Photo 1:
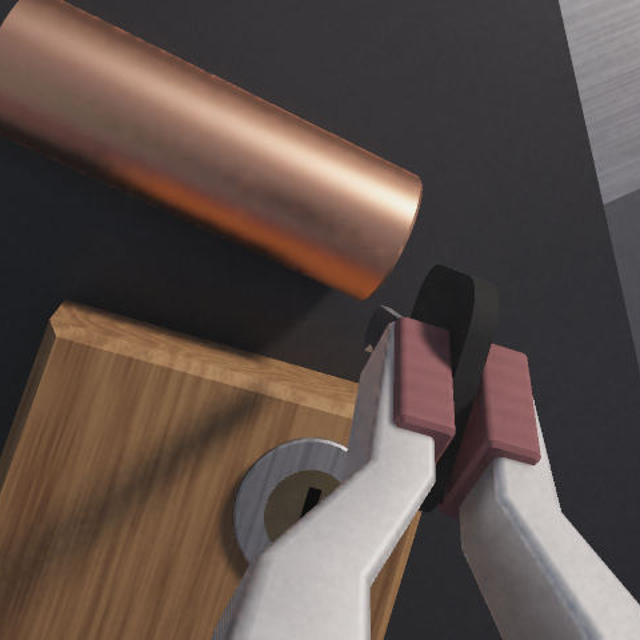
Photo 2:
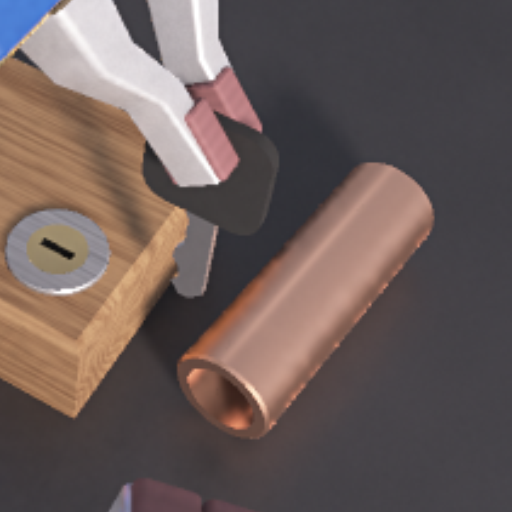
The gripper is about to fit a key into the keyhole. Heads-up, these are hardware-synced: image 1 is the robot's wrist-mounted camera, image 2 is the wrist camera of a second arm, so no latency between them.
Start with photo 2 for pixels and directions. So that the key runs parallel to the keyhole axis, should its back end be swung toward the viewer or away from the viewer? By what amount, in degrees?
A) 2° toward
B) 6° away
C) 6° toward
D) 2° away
A
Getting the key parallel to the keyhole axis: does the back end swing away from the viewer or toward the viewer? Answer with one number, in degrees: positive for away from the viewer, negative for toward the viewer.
-2
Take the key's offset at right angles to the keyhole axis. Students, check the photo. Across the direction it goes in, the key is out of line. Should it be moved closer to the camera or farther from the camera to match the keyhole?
Farther
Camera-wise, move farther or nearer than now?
Farther
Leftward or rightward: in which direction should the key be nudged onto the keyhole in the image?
Leftward
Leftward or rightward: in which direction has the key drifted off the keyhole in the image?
Rightward
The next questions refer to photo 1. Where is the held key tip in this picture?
[373, 328]
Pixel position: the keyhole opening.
[307, 514]
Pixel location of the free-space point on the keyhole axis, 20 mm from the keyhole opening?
[328, 559]
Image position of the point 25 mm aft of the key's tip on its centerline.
[405, 356]
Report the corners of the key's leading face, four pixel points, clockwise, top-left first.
[370, 319], [381, 322], [376, 337], [365, 334]
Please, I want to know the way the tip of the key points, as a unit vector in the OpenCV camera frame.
[-0.20, 0.05, 0.98]
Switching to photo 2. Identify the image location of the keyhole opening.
[57, 249]
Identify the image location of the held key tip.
[185, 292]
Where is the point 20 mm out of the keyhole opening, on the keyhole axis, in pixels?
[60, 192]
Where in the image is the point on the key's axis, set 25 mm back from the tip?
[198, 216]
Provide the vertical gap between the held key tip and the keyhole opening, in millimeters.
7.1
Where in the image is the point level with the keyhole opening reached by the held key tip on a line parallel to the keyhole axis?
[181, 311]
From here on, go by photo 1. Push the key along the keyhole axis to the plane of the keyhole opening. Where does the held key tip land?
[364, 322]
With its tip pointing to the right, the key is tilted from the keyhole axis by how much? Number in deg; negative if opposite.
2
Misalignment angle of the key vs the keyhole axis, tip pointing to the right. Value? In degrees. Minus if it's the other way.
2
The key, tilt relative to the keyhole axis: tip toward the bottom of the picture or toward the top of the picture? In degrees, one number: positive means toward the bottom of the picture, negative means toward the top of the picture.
0
